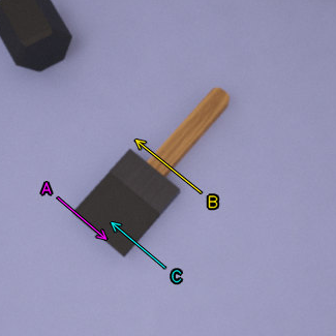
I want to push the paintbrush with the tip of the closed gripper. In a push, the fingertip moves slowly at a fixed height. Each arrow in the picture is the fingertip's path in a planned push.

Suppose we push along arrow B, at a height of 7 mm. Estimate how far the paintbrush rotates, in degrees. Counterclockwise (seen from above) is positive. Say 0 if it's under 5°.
31
